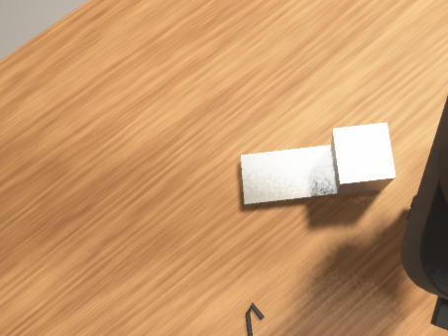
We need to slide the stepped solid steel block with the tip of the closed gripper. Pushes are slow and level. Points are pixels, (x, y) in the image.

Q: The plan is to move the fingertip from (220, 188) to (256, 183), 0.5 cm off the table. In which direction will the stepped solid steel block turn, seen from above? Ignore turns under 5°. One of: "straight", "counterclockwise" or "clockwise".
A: straight
